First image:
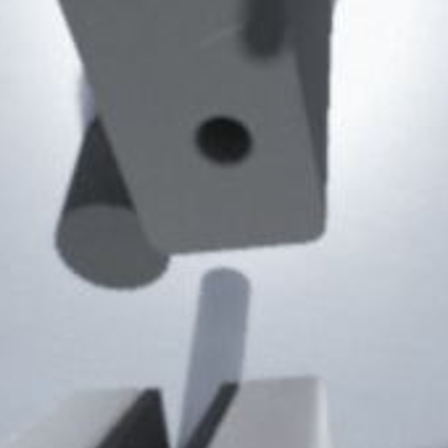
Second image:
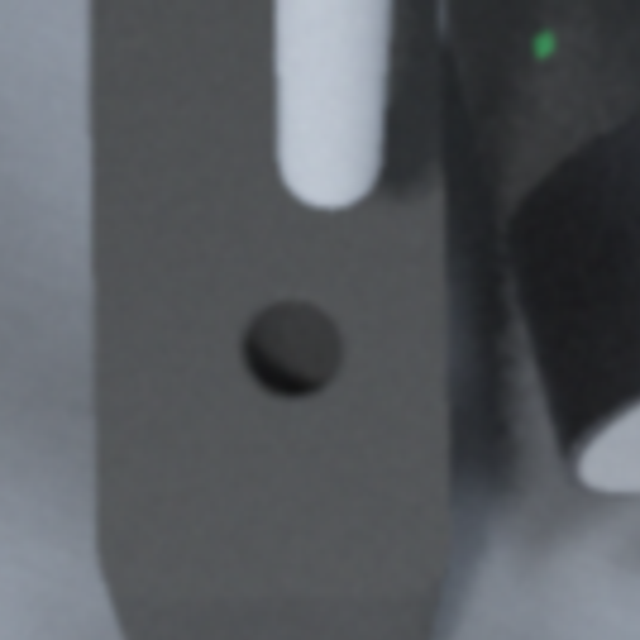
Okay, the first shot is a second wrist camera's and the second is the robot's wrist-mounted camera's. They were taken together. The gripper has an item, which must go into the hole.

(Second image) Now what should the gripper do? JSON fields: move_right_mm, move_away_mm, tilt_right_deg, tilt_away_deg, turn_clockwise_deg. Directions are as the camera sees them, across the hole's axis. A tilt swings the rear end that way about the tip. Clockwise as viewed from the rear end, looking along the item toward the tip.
{"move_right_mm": -2.5, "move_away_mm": 1.0, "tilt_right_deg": 0, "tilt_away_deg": 0, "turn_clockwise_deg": 0}
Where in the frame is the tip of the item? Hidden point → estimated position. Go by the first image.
(226, 281)
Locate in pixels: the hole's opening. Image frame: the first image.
(223, 141)
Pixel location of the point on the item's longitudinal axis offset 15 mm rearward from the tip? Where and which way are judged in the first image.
(215, 373)
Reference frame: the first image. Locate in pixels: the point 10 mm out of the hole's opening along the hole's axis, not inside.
(217, 187)
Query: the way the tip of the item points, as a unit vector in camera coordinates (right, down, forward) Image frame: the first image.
[0.00, -0.79, 0.62]
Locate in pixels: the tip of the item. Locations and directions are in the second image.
(329, 164)
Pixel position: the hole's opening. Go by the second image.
(293, 345)
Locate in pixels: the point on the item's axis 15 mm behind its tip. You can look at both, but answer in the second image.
(333, 11)
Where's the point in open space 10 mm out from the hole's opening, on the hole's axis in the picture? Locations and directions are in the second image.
(292, 281)
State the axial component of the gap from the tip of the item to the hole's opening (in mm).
27 mm
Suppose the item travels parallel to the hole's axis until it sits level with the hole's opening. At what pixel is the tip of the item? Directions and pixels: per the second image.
(325, 358)
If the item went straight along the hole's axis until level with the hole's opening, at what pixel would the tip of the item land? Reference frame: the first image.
(243, 146)
